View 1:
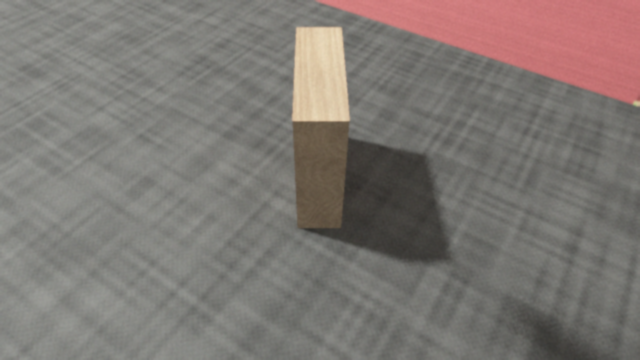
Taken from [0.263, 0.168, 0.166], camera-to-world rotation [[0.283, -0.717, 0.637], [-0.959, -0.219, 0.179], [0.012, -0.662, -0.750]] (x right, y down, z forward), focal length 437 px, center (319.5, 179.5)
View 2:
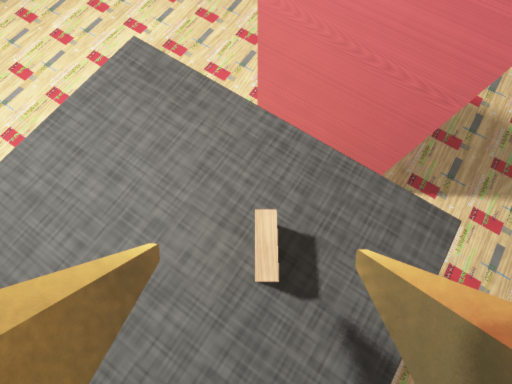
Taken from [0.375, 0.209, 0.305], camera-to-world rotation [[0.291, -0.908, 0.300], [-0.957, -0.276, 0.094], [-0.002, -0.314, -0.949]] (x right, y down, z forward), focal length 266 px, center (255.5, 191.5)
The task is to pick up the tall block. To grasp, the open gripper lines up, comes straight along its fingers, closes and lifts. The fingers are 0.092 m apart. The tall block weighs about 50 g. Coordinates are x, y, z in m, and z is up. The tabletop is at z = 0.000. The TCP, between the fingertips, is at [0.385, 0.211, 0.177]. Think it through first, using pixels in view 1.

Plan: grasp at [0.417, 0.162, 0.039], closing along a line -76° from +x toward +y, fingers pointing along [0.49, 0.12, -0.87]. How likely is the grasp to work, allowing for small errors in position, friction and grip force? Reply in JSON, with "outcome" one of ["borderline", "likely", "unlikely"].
Open fingertips: [323, 121] and [532, 128]
Their height above the table: 0.039 m
Way in: a finger hits the tall block at [322, 101].
Answer: {"outcome": "unlikely"}
